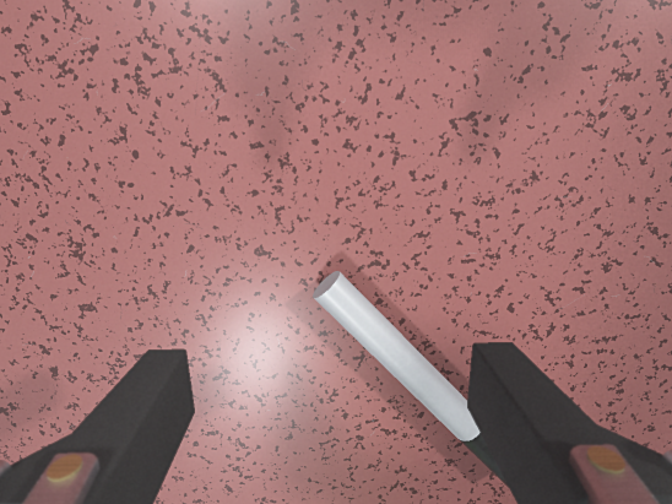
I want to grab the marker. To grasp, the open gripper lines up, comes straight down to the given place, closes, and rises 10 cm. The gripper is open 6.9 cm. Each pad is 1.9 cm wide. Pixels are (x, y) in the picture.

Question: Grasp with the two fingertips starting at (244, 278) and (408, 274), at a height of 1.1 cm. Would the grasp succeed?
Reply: No.
